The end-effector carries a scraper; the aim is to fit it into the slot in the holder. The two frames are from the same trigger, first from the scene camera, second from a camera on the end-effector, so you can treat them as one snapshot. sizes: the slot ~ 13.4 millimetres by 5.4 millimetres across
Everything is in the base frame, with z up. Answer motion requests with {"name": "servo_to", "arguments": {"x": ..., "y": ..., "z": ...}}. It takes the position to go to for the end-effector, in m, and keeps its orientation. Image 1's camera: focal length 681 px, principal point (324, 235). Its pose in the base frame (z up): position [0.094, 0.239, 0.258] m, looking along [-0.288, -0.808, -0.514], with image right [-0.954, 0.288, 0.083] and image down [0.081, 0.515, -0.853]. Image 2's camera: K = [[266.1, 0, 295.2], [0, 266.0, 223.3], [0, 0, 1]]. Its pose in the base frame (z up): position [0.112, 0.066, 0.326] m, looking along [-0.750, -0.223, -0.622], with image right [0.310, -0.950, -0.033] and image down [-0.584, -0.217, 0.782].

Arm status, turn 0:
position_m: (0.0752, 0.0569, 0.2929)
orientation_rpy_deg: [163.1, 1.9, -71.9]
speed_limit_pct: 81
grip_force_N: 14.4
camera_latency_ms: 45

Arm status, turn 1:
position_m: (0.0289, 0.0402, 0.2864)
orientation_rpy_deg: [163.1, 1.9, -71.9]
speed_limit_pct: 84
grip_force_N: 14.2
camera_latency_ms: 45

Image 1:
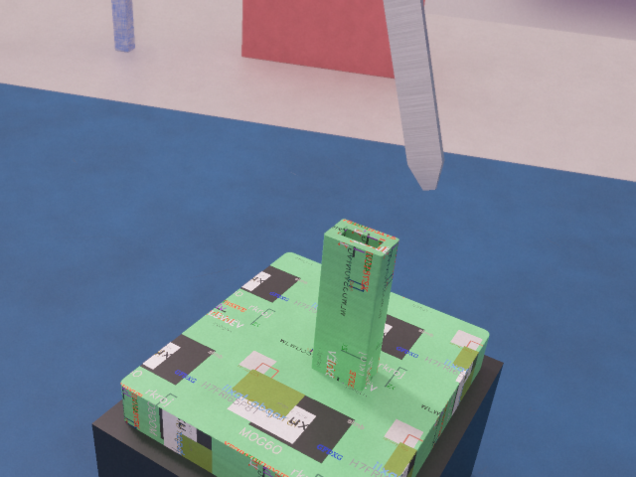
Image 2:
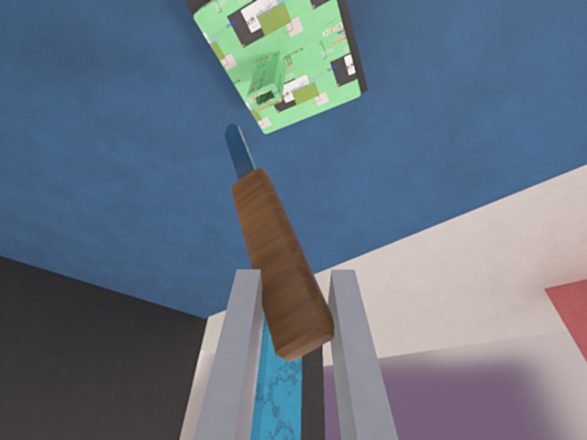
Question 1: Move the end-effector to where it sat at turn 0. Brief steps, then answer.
Now at (0.0289, 0.0402, 0.2864)
Move by (0.0463, 0.0167, 0.0065)
x: 0.0289 + 0.0463 = 0.0752
y: 0.0402 + 0.0167 = 0.0569
z: 0.2864 + 0.0065 = 0.2929
Answer: {"name": "servo_to", "arguments": {"x": 0.0752, "y": 0.0569, "z": 0.2929}}
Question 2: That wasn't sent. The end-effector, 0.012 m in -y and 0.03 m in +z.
{"name": "servo_to", "arguments": {"x": 0.0289, "y": 0.0282, "z": 0.3164}}
